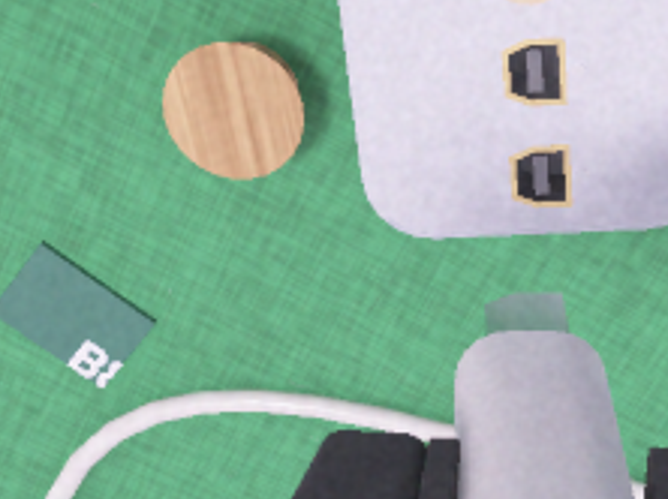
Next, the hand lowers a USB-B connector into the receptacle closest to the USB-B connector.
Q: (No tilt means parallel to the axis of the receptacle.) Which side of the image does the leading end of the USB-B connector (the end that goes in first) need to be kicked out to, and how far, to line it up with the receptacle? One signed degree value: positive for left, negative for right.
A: -5°
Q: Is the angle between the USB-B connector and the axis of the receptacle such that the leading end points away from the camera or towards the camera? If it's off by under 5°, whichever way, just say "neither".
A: neither
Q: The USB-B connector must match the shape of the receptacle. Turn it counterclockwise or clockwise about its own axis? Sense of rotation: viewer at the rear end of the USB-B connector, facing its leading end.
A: counterclockwise
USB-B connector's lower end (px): (521, 329)
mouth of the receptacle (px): (534, 72)
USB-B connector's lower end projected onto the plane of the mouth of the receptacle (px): (540, 82)
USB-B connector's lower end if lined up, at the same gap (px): (512, 316)
